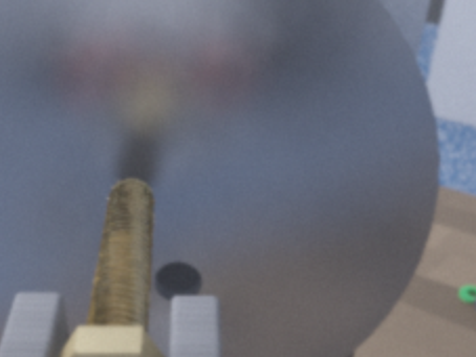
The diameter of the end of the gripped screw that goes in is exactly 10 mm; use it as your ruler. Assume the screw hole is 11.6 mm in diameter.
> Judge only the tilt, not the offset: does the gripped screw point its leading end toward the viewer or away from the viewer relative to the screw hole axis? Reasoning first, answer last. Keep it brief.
Leading end at (131, 198)
30 mm back along its center line: (122, 280)
If it were straight, that would be at (119, 275)
The difference has a component of 5.0 px away from the viewer
At about 4.8 px/mm, that's 5.0 / 4.8 = 1.0 mm
Its tail end leans asin(1.0 / 30) = 2° that way, so its leading end points toward the viewer
=> Toward

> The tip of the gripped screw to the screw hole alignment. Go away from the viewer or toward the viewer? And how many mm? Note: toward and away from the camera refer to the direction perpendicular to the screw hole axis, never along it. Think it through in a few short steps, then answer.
Leading end at (131, 198), screw hole at (178, 282)
Gap along the axis ≈ 6.0 mm
Pushed straight in, it lands at (133, 186)
Its miss has a component of 90.9 px toward the viewer
Scale that way ≈ 3.82 px/mm
Offset = 90.9 / 3.82 = 23.8 mm
=> Away, 23.8 mm

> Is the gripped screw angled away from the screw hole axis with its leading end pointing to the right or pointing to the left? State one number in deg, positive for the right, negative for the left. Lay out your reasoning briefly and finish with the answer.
Leading end at (131, 198)
30 mm back along its center line: (122, 280)
If it were straight, that would be at (119, 275)
The difference has a component of 3.8 px to the right
At about 5.74 px/mm, that's 3.8 / 5.74 = 0.7 mm
Its tail end leans asin(0.7 / 30) = 1° that way, so its leading end points to the left
=> -1
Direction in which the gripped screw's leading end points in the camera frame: [-0.02, -0.61, 0.79]
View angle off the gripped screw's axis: 28°
